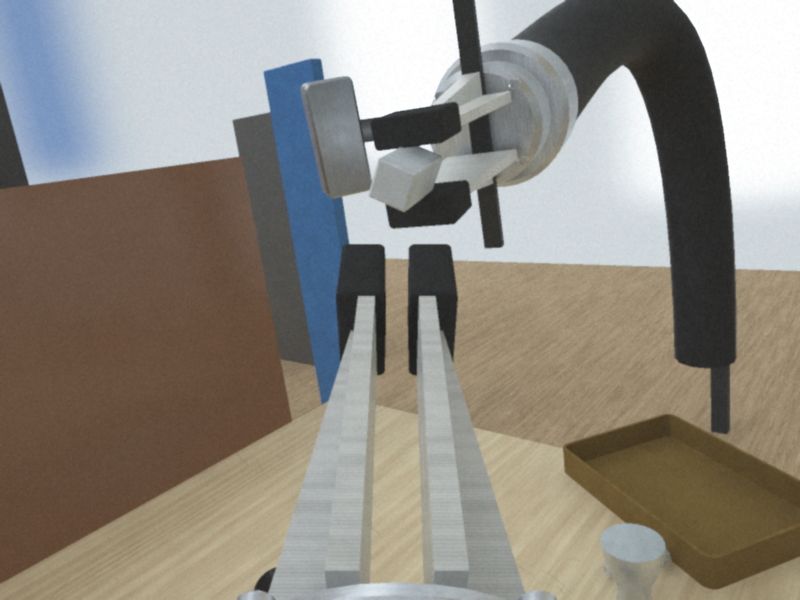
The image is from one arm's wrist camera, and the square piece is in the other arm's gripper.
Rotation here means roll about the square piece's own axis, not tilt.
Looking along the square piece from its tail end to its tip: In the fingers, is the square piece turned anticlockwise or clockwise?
anticlockwise
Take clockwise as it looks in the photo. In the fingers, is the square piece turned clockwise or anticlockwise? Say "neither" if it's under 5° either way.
clockwise
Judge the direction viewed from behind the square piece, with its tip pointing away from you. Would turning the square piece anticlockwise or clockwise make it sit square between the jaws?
clockwise
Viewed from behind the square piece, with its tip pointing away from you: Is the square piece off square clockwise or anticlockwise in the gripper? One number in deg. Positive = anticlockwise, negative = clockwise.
28
